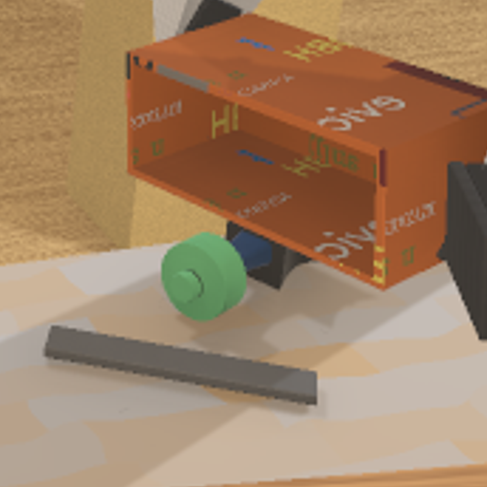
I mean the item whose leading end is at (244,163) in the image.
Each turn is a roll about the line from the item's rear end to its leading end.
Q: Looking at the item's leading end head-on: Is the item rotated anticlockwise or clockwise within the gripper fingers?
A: Anticlockwise
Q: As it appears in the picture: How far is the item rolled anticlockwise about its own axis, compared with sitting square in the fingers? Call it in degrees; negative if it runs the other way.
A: 15
